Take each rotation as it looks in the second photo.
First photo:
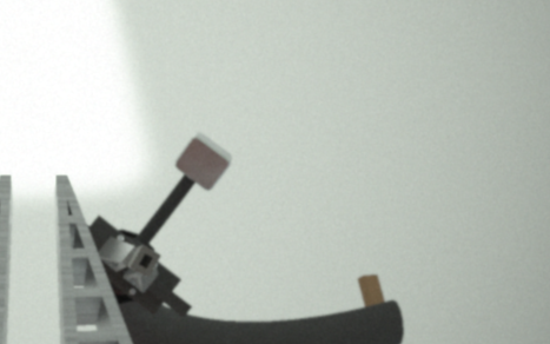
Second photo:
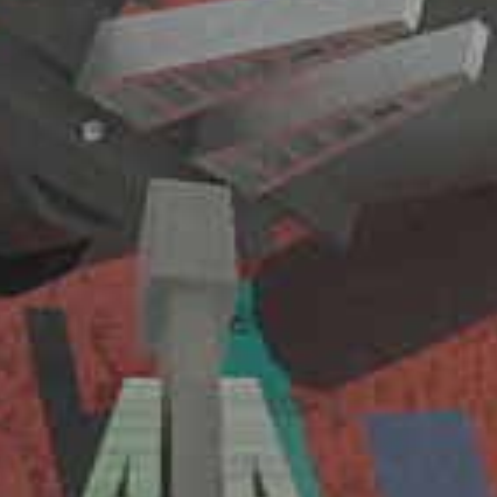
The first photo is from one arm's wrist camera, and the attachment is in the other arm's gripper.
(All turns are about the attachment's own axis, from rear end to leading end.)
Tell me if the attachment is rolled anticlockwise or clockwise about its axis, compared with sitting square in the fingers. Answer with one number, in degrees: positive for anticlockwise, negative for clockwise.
-9
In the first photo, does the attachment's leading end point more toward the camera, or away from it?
toward
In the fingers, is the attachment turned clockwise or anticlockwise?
clockwise
